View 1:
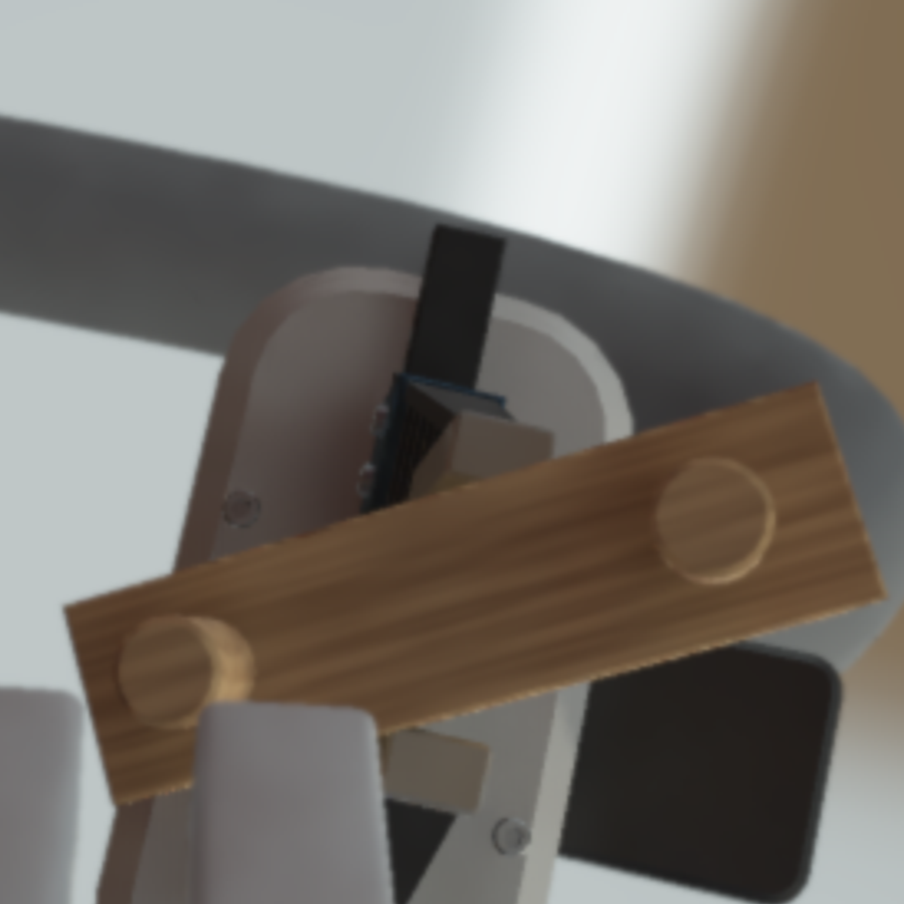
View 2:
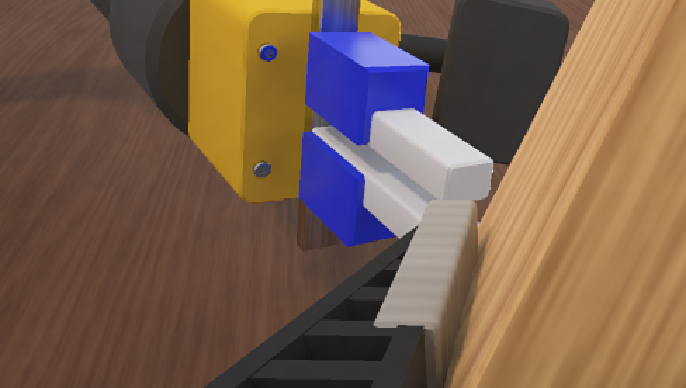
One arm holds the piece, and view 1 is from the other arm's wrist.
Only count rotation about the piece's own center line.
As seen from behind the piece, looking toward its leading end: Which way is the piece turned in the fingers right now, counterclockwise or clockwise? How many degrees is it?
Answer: clockwise, 26.8 deg

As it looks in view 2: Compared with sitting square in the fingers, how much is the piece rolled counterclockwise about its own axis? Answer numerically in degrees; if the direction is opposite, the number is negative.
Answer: -26.8
